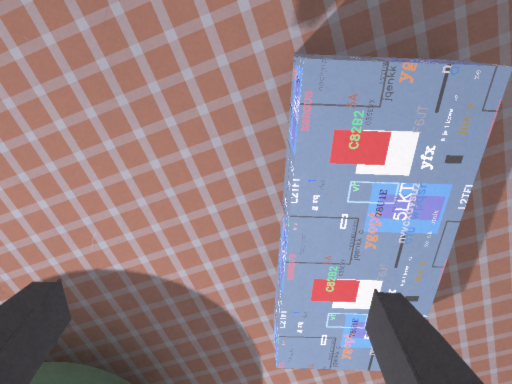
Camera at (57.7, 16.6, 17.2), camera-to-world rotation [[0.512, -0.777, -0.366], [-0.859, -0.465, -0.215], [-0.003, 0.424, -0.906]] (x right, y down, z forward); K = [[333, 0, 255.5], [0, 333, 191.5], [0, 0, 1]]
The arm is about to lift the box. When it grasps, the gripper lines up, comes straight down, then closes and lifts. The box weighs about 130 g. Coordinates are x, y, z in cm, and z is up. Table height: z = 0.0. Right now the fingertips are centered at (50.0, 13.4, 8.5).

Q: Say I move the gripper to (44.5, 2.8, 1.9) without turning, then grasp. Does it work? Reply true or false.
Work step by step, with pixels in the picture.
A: Open fingertips: (255, 347) and (413, 352)
Their height above the table: 1.9 cm
Way in: clear.
The fingers overlap it by 1.8 cm from their tips.
Width at the pads: 7.8 cm
Once gripped, the pads press on it head-on.
Weight: about 130 g
Center of mass: (358, 230), 8.5 cm horizontally from the middle of where it's gripped
The pads can hold that.
Answer: true
